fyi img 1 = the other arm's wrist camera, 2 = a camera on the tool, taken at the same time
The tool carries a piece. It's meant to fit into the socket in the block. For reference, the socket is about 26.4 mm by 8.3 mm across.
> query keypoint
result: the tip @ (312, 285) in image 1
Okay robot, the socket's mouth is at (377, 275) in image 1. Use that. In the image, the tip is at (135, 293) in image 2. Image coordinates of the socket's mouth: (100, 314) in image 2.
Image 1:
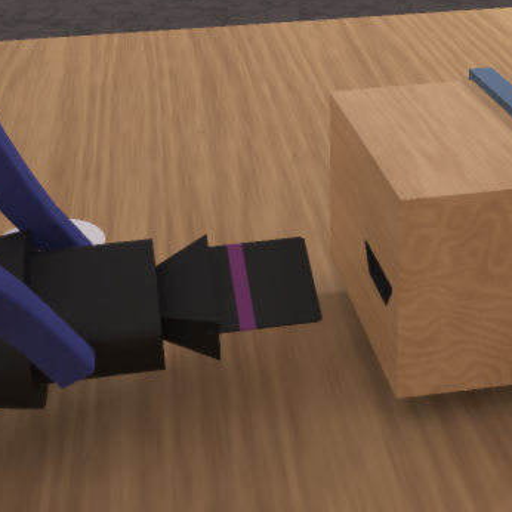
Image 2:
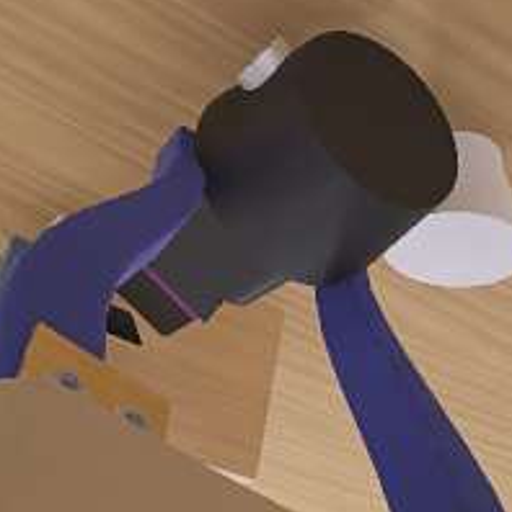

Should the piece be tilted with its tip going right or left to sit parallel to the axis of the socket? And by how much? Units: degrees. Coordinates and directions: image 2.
Right, 1°
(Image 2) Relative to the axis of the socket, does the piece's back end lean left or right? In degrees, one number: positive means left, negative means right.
-1
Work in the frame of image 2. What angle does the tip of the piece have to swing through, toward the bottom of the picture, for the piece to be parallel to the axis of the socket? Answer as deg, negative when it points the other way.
-1
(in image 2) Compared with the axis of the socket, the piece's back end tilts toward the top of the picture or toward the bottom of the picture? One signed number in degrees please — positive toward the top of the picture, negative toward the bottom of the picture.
1
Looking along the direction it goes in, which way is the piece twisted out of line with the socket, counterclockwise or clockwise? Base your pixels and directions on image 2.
It's twisted 24° clockwise out of line.
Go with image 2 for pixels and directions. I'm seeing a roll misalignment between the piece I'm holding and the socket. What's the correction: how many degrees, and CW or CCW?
24° CCW
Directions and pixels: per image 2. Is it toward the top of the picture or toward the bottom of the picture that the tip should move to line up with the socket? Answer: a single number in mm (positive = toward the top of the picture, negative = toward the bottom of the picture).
-1.5
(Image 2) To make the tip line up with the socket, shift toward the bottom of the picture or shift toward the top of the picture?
Down
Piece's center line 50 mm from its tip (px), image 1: (112, 308)
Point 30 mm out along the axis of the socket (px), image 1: (259, 288)
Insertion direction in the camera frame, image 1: [0.99, -0.09, 0.11]
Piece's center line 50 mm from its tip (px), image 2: (241, 219)
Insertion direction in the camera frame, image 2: [-0.51, 0.52, 0.68]
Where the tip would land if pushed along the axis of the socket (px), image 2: (109, 311)
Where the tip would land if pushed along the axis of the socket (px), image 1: (375, 278)
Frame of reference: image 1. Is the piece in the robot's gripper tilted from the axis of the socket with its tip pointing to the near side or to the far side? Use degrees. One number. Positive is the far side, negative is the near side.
-1
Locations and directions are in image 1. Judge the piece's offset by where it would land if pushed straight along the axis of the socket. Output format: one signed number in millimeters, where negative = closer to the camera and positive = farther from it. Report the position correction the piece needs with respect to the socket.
-2.9
